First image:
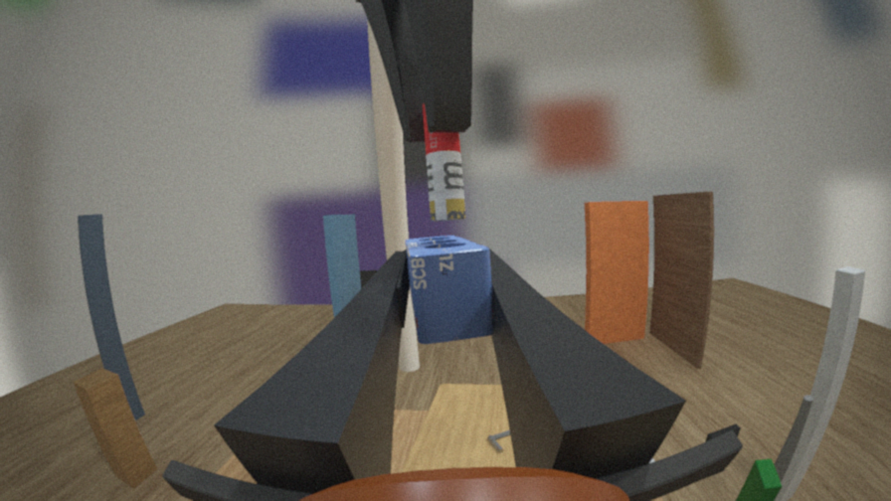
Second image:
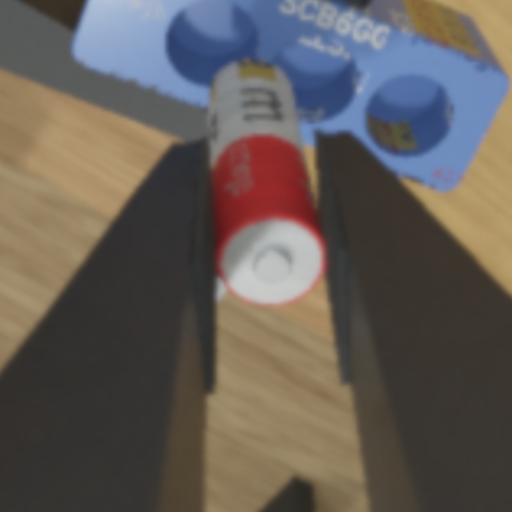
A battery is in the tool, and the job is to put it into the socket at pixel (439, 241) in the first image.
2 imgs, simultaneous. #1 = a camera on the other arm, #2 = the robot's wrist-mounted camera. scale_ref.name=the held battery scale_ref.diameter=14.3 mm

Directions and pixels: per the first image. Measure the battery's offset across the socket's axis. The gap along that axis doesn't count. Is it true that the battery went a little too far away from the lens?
No
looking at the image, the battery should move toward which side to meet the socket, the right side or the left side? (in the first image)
the left side
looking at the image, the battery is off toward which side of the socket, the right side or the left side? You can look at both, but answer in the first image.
the right side
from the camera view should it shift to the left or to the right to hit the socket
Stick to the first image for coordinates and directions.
to the left
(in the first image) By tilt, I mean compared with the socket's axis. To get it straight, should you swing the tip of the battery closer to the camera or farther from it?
farther
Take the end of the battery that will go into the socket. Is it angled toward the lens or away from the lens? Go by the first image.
Toward the lens
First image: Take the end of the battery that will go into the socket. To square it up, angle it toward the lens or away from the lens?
Away from the lens
